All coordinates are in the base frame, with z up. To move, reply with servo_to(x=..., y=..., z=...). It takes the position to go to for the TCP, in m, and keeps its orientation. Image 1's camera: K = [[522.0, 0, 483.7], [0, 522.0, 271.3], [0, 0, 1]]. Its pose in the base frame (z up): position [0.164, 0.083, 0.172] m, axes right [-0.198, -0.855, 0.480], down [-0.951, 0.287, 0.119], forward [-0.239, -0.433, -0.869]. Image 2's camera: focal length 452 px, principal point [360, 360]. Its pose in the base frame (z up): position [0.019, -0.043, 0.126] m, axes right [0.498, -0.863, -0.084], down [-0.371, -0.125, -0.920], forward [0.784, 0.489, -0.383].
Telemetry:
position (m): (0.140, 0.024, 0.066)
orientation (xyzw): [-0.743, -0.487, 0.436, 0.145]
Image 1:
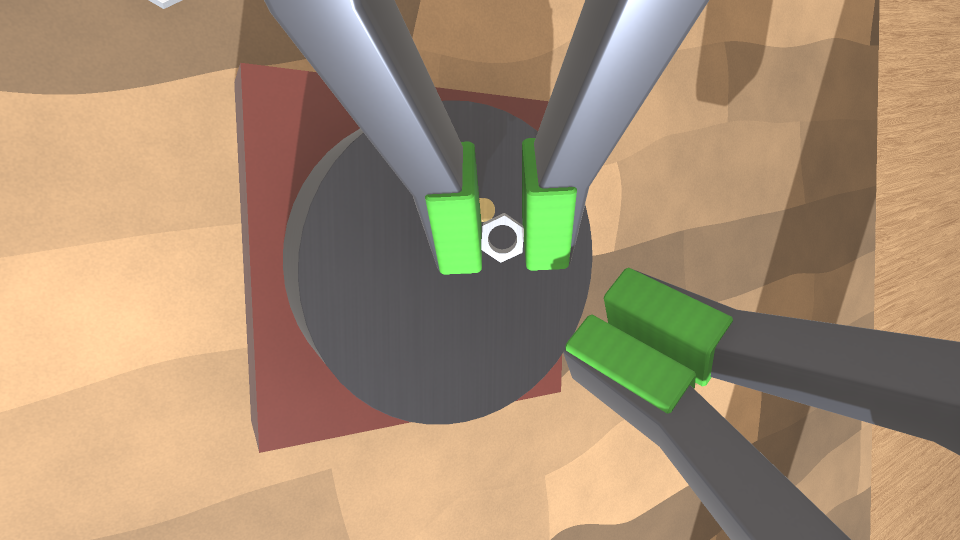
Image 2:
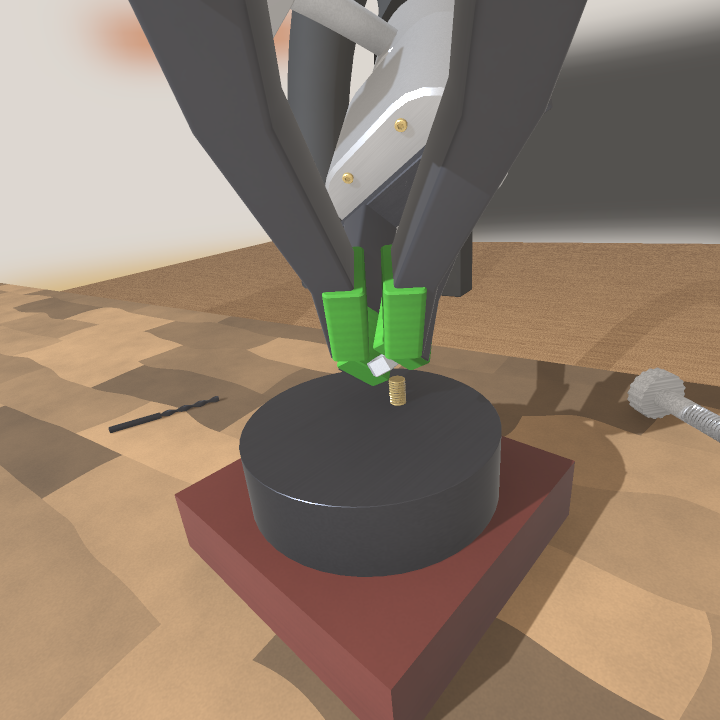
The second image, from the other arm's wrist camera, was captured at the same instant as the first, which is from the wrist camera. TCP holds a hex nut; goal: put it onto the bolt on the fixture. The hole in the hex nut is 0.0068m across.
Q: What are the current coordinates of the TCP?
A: (0.140, 0.024, 0.066)
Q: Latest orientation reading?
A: [-0.743, -0.487, 0.436, 0.145]
